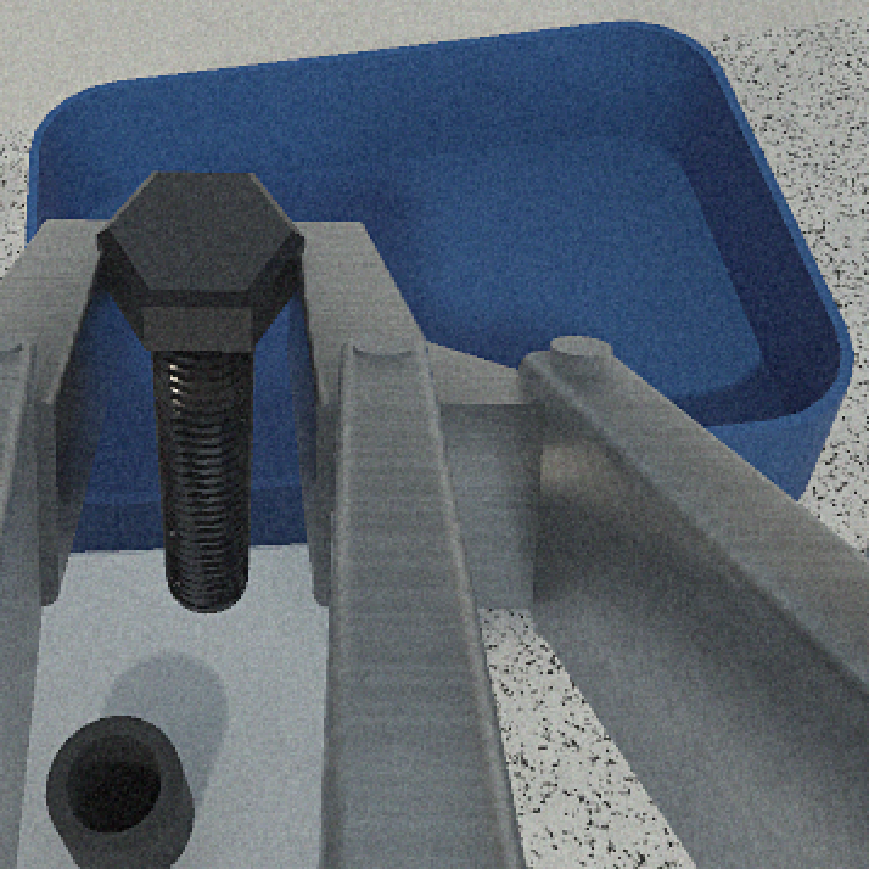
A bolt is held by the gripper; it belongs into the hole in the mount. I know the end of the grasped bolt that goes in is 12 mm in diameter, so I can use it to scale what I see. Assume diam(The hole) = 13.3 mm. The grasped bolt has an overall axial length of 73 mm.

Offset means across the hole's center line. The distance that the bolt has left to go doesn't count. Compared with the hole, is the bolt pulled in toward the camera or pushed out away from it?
Pushed out

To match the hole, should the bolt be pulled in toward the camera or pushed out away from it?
Pulled in

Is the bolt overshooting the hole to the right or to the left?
right

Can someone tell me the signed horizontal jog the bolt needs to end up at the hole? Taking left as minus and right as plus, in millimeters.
-21.2 mm

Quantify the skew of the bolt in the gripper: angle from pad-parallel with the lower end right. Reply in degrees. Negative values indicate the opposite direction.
0

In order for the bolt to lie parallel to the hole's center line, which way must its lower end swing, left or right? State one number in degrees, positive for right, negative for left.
6
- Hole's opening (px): [113, 782]
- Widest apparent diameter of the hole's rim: 102 px
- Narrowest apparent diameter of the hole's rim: 92 px
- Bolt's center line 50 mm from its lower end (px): [203, 365]
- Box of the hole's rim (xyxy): [65, 734, 161, 833]
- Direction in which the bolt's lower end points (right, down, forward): [-0.01, 0.68, 0.73]
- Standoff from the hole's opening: 12.3 mm
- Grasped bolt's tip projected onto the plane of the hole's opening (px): [216, 616]
